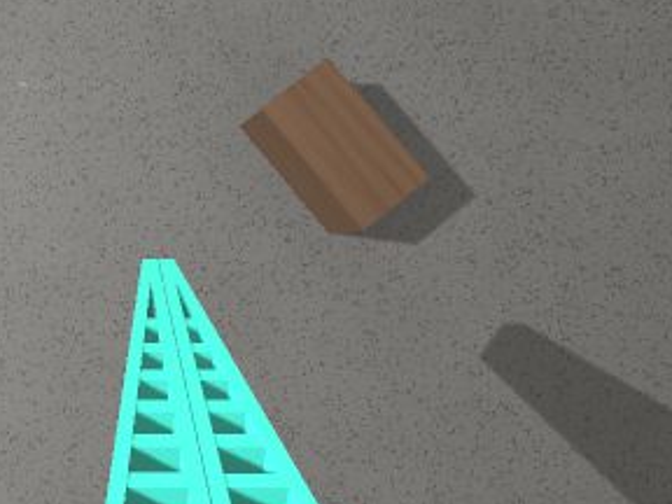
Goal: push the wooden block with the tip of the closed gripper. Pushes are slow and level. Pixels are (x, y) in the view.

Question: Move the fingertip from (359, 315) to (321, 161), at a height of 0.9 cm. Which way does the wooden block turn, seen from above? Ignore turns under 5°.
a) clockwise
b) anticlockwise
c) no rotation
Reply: c

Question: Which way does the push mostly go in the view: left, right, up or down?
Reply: up
